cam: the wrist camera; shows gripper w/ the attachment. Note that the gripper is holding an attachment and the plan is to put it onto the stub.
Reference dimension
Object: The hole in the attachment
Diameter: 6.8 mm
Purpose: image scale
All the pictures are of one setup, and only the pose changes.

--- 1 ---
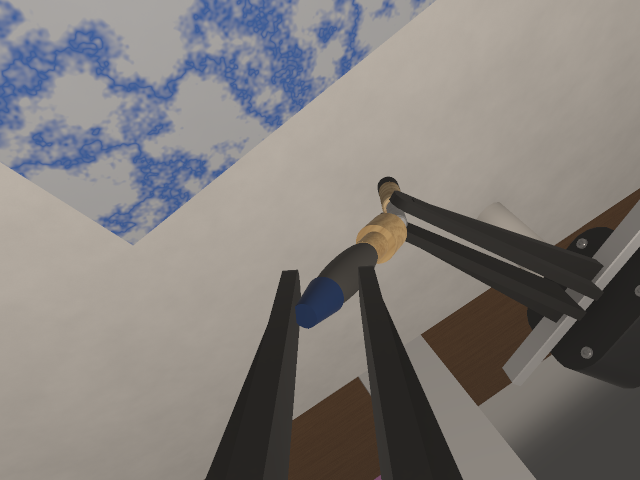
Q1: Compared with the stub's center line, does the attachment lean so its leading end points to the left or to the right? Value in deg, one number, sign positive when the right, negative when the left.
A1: 21
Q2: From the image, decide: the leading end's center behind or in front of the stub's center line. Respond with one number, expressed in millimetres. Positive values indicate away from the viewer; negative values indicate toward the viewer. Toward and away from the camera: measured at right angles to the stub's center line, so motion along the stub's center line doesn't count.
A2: -3
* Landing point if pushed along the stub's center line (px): [385, 218]
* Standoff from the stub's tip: 14 mm

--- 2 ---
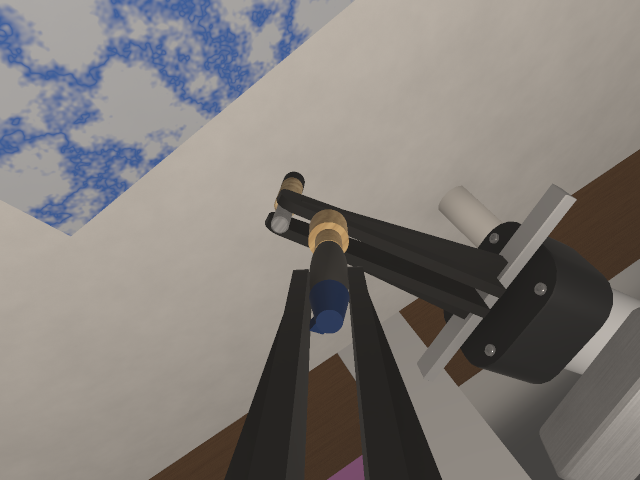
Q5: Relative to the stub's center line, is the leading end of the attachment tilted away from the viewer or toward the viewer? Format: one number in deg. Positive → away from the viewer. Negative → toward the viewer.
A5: 1
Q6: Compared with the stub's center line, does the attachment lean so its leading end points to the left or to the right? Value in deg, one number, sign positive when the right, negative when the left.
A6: -1
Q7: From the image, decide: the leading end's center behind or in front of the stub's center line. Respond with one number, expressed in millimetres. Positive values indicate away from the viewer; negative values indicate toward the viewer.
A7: -5
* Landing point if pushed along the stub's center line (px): [328, 222]
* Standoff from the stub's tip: 4 mm

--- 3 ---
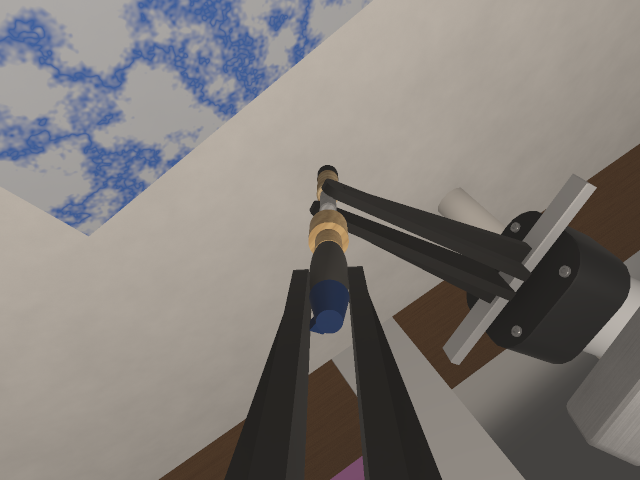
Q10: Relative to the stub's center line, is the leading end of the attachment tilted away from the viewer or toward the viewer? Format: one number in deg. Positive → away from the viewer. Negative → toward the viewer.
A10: 0
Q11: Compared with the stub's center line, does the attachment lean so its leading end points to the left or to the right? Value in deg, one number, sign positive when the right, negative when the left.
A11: 0
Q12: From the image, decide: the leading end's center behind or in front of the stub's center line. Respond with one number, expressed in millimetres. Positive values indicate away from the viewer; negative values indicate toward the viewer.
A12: 0
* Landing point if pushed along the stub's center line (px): [328, 211]
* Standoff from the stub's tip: 17 mm
